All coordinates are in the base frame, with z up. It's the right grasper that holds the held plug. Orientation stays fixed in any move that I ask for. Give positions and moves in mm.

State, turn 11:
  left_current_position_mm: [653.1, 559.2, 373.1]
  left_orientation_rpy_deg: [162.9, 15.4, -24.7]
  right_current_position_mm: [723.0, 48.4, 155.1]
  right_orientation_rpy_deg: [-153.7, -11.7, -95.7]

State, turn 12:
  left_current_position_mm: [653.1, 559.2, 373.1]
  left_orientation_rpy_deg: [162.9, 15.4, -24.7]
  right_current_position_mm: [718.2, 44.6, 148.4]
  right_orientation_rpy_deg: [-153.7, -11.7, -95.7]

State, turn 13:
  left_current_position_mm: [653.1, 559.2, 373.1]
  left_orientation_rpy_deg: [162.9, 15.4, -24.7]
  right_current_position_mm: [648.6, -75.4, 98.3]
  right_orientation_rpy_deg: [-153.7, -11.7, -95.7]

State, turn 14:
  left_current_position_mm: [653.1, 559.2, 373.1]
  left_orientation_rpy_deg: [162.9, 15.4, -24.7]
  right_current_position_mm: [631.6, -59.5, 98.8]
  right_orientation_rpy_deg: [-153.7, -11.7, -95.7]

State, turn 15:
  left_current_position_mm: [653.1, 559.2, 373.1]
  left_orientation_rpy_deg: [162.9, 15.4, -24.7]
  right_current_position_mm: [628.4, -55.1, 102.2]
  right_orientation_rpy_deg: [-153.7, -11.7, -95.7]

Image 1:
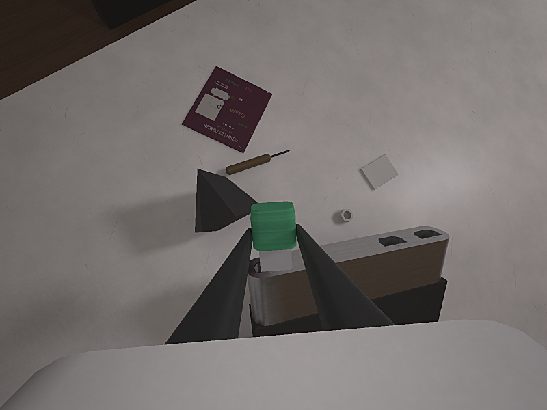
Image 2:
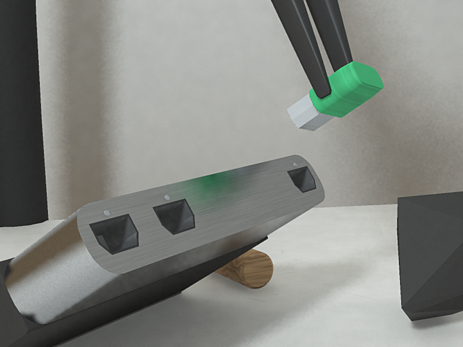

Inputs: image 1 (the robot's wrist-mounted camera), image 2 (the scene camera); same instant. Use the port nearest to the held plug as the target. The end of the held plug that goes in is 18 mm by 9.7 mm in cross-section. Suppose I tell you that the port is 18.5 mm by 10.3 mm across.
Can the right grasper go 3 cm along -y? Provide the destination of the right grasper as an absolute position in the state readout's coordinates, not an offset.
[628.4, -85.1, 102.2]
